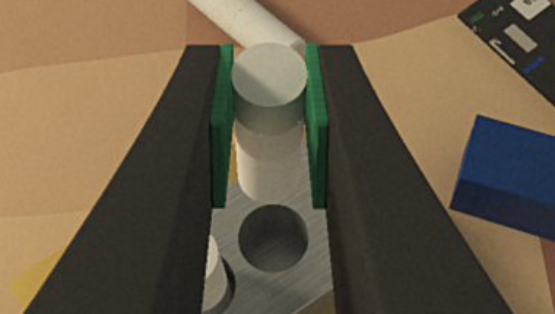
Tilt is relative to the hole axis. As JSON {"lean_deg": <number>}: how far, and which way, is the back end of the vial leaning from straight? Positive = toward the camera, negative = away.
{"lean_deg": -2}
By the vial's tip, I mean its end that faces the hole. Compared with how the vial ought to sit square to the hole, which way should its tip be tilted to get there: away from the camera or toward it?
Away from the camera
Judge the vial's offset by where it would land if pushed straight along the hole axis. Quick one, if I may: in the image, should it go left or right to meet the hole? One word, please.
left
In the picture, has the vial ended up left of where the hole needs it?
No
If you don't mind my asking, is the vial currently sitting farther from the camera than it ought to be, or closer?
farther
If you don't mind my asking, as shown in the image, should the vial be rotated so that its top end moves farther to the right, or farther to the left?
Its top end should move 3° farther to the left.
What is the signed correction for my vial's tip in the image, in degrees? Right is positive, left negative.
3°
